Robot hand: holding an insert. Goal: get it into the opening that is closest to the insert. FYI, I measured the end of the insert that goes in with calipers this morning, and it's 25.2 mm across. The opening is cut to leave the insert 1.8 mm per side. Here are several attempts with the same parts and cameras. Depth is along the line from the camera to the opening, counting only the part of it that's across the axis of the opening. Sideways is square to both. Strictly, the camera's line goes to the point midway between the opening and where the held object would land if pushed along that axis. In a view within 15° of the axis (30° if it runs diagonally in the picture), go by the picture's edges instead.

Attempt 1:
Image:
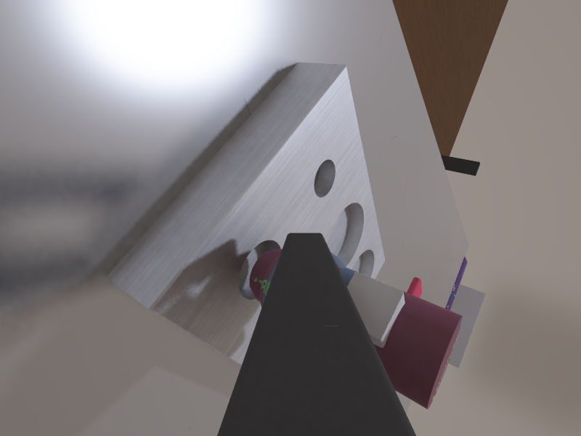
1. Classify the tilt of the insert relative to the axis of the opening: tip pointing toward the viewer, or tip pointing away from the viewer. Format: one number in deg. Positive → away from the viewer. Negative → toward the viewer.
0
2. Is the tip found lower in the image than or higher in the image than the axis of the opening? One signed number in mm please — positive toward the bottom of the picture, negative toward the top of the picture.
0.0
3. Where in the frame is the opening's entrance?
(261, 270)
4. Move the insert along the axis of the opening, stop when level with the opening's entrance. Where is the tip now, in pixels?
(261, 270)
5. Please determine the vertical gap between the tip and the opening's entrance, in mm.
2.3

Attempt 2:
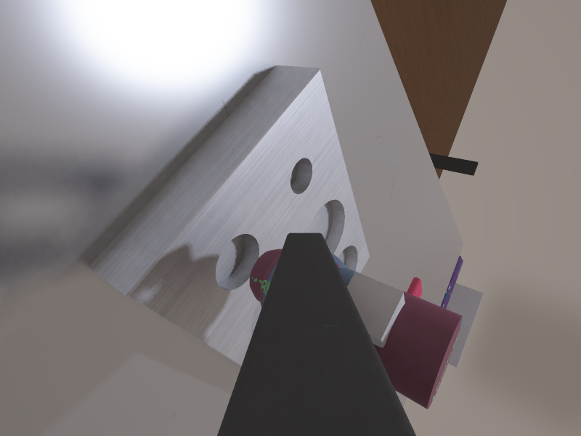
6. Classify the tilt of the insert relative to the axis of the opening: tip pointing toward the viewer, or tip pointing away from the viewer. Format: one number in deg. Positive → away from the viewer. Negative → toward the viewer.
0
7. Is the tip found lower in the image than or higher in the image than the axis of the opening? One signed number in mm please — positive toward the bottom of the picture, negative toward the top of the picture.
-1.6
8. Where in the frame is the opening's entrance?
(238, 262)
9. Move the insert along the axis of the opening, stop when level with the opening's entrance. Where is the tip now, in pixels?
(238, 258)
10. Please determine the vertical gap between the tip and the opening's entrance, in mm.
17.2
